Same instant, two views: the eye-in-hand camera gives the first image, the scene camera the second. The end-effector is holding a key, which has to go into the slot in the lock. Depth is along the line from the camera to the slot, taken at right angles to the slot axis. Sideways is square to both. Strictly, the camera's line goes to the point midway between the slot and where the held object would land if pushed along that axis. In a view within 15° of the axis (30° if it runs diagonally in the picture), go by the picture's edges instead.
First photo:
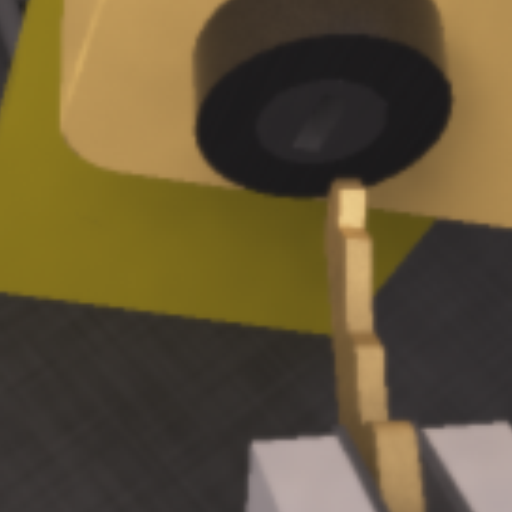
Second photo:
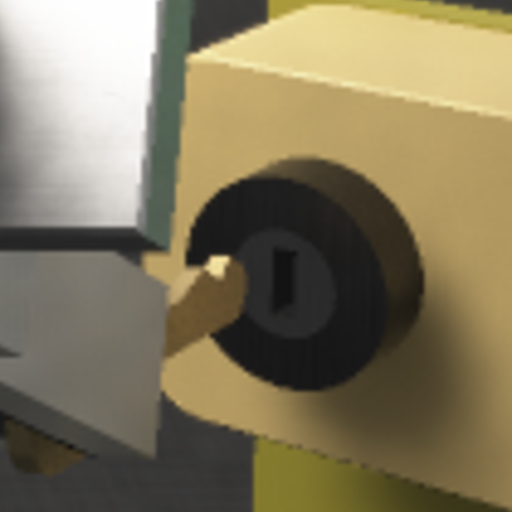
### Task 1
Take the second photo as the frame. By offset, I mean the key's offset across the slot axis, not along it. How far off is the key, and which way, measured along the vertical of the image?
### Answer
4 mm toward the top
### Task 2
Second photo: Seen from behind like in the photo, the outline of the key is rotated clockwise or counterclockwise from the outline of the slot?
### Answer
counterclockwise
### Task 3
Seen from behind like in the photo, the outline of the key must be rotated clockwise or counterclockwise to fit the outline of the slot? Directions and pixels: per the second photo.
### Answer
clockwise
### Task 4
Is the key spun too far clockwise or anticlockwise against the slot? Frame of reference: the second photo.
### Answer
anticlockwise
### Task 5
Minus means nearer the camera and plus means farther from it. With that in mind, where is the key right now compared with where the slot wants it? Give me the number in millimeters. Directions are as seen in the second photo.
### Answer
-3 mm
